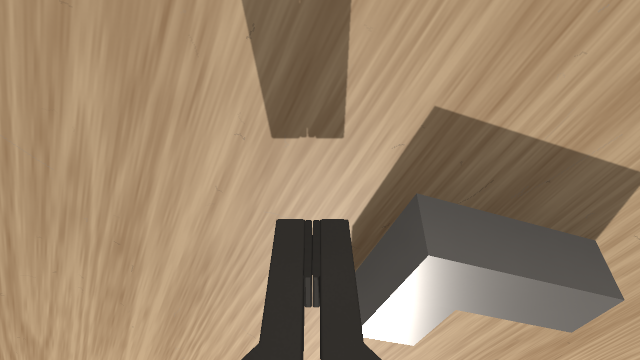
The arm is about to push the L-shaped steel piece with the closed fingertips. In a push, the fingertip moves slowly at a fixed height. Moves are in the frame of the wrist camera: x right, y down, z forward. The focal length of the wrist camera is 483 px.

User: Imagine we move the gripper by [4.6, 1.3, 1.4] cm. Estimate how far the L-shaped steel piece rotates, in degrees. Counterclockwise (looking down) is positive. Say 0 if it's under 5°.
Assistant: -10

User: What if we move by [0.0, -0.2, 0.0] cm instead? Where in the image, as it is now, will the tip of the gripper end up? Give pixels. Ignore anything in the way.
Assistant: [312, 229]

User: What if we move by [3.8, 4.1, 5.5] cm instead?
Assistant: [403, 319]

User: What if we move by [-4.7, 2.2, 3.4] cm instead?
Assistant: [189, 285]

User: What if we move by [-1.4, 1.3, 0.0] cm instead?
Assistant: [266, 278]
